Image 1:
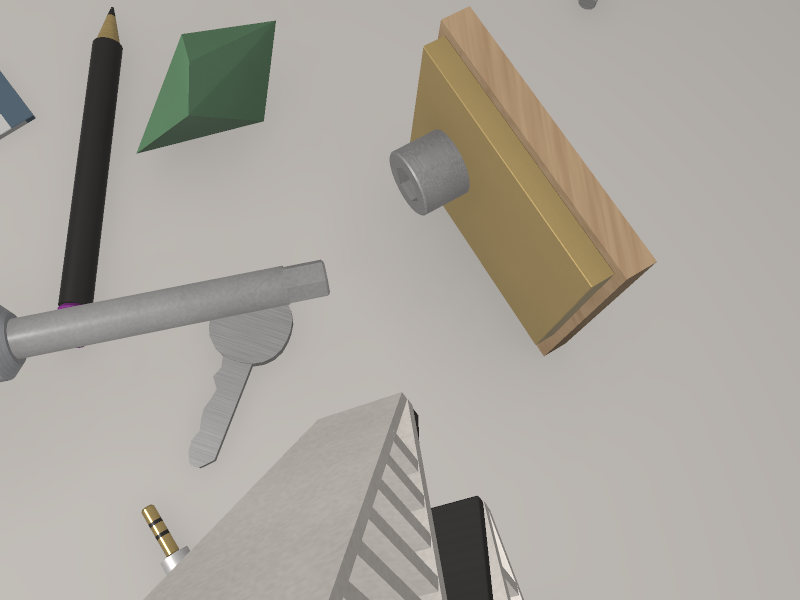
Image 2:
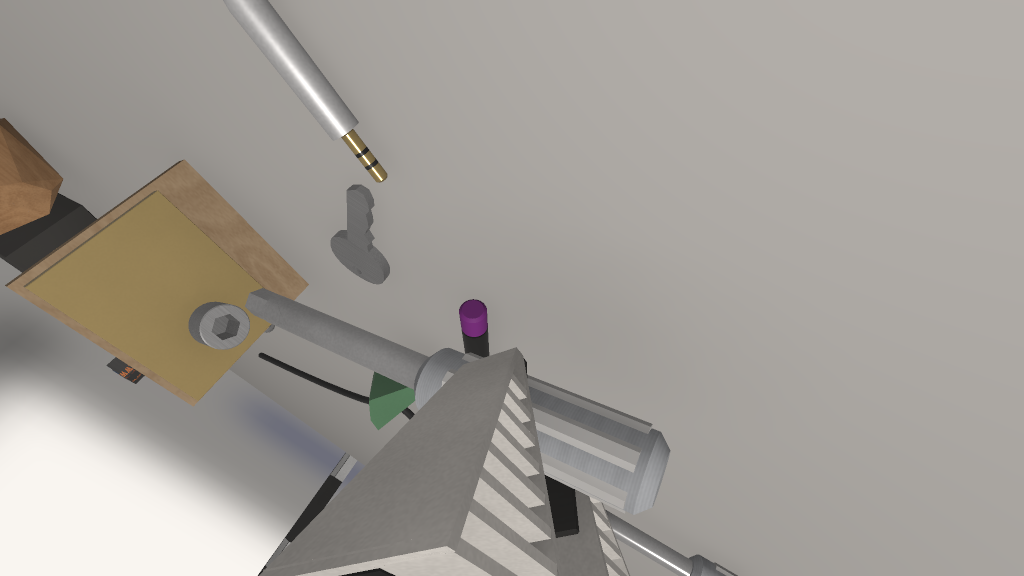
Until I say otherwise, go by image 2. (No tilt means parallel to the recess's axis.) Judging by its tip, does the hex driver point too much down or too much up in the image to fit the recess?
up

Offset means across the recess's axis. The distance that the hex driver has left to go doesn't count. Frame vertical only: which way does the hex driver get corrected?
Toward the bottom

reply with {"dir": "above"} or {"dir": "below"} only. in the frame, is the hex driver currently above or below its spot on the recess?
{"dir": "above"}

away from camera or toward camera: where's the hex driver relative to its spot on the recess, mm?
toward camera, 4 mm

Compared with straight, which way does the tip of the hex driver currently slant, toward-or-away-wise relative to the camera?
Toward the camera

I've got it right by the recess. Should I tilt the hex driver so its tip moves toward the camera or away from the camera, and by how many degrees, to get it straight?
Tip away from the camera, 16°
